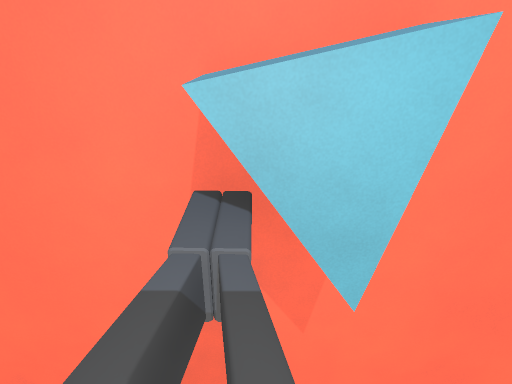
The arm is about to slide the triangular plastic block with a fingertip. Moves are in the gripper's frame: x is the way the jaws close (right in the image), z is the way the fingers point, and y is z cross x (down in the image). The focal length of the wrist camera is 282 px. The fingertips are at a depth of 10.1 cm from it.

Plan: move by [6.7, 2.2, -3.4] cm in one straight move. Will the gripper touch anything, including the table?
Yes.

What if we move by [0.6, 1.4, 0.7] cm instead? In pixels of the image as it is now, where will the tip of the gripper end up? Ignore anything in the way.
[241, 241]

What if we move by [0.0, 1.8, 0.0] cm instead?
[224, 260]

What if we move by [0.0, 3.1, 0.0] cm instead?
[225, 285]

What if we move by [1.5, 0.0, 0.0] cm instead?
[265, 222]
